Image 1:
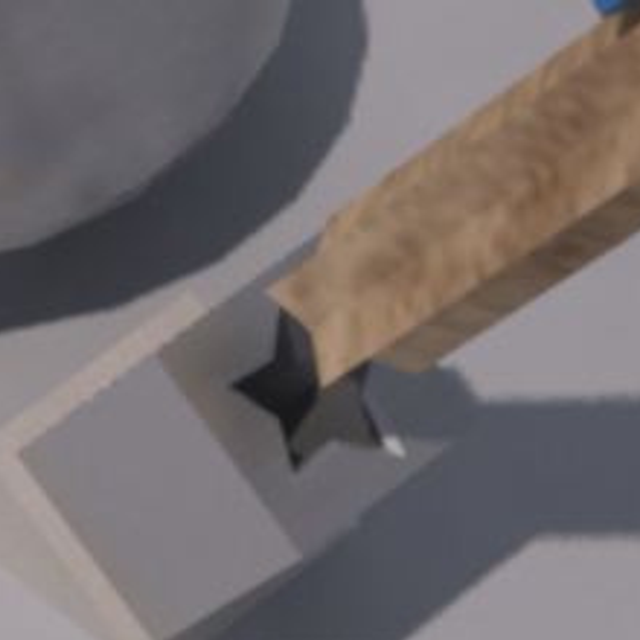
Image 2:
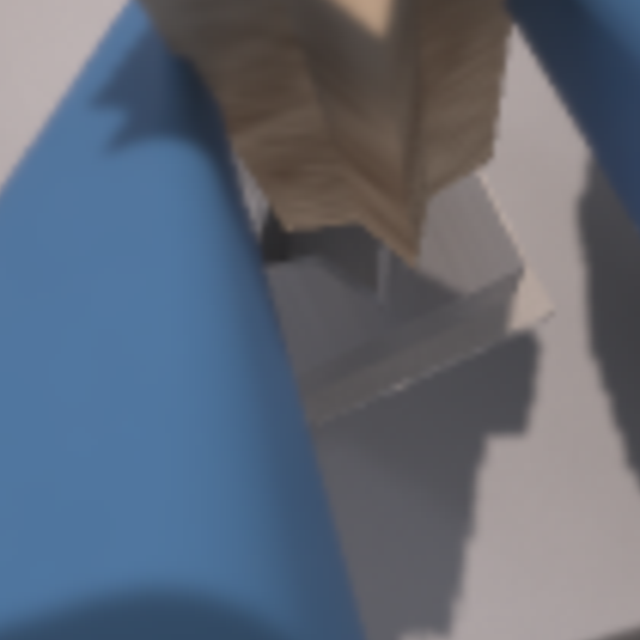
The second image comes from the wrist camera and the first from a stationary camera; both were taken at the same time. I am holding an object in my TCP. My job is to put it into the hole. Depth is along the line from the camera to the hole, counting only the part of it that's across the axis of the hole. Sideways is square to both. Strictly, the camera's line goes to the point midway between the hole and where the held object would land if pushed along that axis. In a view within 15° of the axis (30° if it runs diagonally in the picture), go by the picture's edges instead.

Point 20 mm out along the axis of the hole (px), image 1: (412, 325)
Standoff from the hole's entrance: 11.6 mm
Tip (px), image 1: (350, 308)
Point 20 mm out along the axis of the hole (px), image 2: (314, 163)
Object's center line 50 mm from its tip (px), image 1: (606, 133)
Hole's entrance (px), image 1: (318, 388)
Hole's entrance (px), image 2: (327, 194)
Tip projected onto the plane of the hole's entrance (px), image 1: (297, 344)

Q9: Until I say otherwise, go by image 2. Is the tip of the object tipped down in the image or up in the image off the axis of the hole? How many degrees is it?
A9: 0.0°
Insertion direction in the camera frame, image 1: [-0.31, 0.22, 0.92]
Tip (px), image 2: (376, 163)
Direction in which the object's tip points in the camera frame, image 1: [-0.31, 0.22, 0.92]
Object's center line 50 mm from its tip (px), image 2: (352, 52)

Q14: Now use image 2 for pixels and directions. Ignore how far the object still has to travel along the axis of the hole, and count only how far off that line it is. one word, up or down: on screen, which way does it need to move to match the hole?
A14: down

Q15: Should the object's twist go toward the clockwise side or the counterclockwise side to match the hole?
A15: counterclockwise

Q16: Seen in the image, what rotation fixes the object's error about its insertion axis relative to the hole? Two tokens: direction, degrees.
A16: anticlockwise 6.8
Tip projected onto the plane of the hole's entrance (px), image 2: (380, 181)

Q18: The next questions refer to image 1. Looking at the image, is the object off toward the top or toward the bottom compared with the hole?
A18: It's off toward the top of the image.

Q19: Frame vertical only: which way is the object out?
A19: Toward the top
